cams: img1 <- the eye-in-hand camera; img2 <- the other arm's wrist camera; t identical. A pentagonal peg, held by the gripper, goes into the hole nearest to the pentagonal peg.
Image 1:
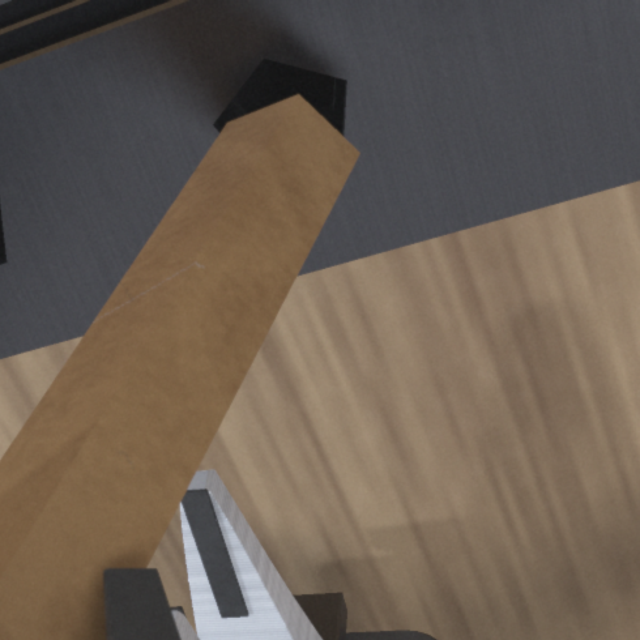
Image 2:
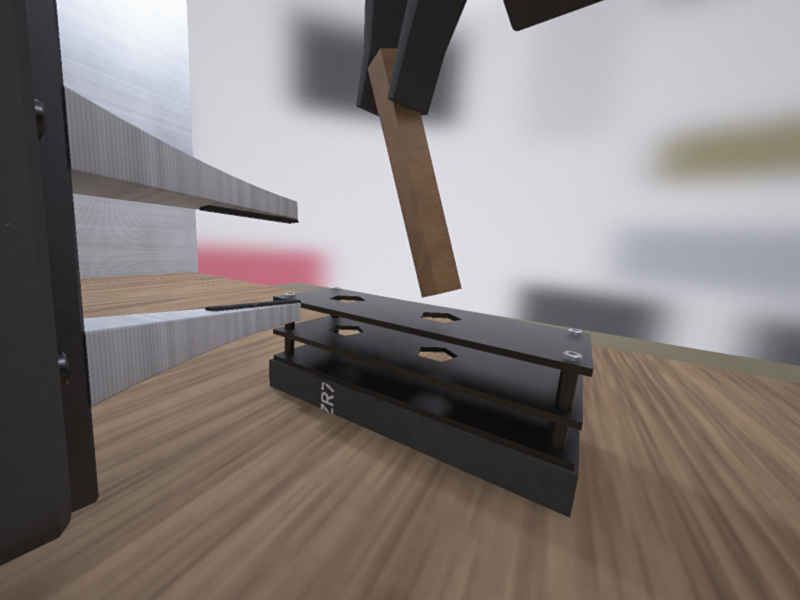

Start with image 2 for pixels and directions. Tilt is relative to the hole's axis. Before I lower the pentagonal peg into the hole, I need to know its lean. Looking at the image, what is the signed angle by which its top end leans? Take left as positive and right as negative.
19°
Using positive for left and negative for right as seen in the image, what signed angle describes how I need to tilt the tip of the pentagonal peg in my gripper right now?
19°
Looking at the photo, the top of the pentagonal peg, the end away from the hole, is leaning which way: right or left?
left
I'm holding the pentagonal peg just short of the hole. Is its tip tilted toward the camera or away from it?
Toward the camera.
